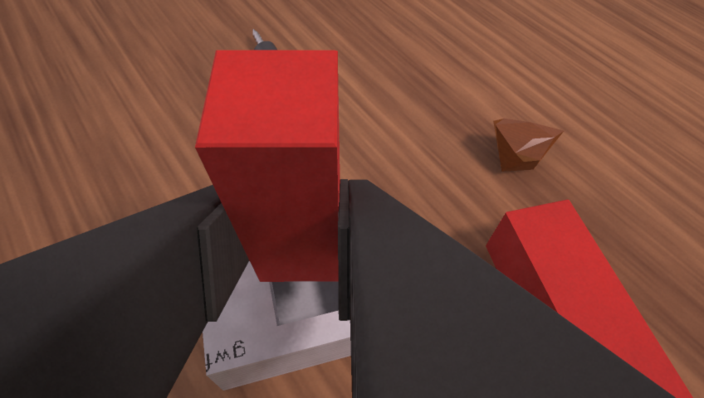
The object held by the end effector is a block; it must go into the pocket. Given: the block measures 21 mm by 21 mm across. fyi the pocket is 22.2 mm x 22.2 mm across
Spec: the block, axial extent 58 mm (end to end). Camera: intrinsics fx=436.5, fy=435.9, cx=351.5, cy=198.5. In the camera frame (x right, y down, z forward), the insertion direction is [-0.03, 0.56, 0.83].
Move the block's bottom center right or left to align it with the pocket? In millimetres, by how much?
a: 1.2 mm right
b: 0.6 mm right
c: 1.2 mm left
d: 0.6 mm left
a

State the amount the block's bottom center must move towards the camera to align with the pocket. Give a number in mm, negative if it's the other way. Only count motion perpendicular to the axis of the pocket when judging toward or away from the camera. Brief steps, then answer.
Bottom at [302, 245], pocket at [310, 276]
Gap along the axis ≈ 3.5 mm
Pushed straight in, it lands at [302, 251]
Its miss has a component of 26.0 px away from the camera
Scale that way ≈ 3.29 px/mm
Offset = 26.0 / 3.29 = 7.9 mm
Answer: 7.9

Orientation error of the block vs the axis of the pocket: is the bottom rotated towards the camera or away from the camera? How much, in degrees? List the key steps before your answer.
If it were straight, the block would be seen about 28° from end-on
It's seen about 25° from end-on
Its upper end leans 28 - 25 = 3° towards the camera, so its bottom points away from the camera
Answer: 3° away

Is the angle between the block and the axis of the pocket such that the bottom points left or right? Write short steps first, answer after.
Bottom at [302, 245]
50 mm back along its center line: [278, 125]
If it were straight, that would be at [284, 114]
The difference has a component of 7.6 px left
At about 5.7 px/mm, that's 7.6 / 5.7 = 1.3 mm
Its upper end leans asin(1.3 / 50) = 1° that way, so its bottom points right
Answer: Right

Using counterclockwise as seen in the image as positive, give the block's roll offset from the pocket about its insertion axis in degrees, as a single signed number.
-15

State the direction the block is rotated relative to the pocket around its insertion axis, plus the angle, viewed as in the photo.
clockwise, 15°
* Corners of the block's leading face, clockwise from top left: [268, 213], [339, 213], [338, 280], [261, 280]
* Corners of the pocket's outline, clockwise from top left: [263, 250], [340, 233], [361, 304], [277, 326]
